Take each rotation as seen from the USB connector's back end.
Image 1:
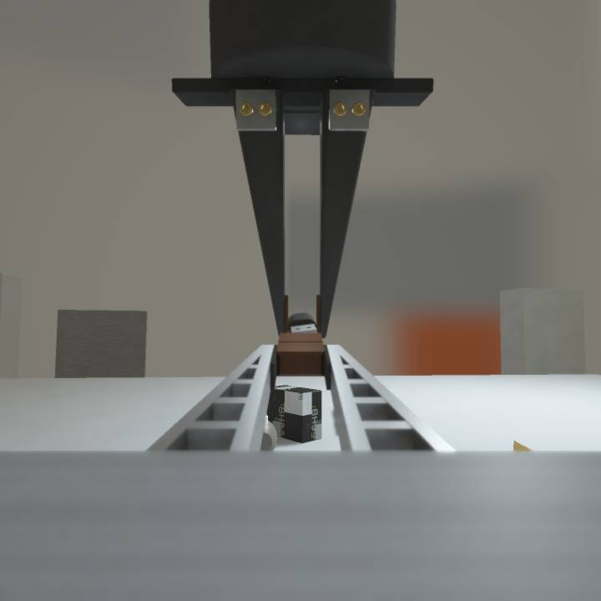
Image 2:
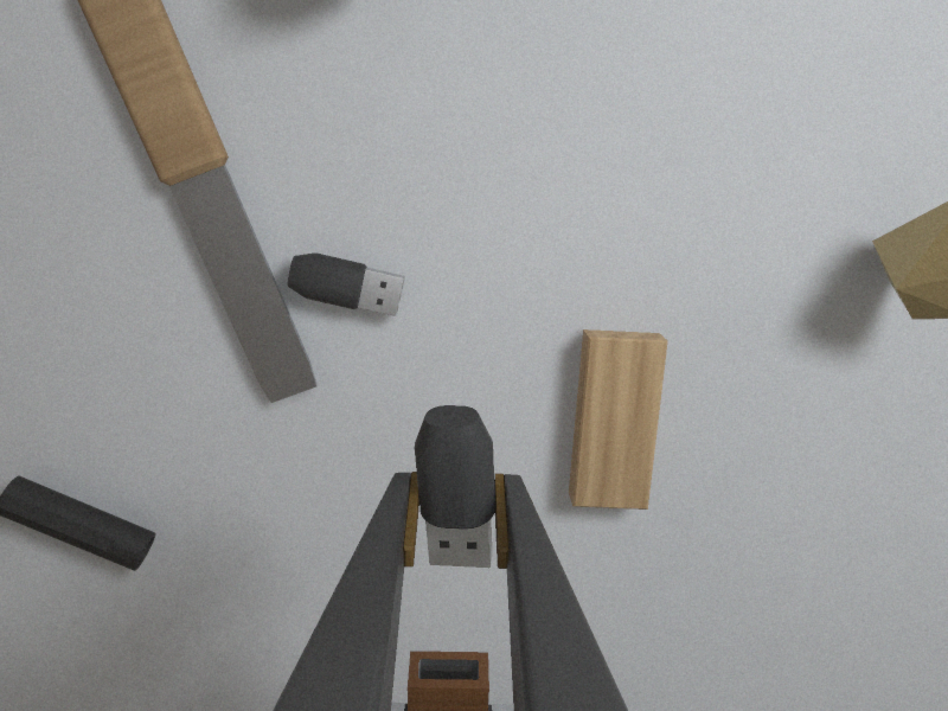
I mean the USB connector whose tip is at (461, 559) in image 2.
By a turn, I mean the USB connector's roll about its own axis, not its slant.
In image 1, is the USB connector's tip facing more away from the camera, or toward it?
Toward
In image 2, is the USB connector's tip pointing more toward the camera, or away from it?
Away
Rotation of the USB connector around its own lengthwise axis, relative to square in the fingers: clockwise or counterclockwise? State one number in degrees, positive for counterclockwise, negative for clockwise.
-7
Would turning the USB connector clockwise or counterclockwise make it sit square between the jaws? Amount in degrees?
Counterclockwise, 7°
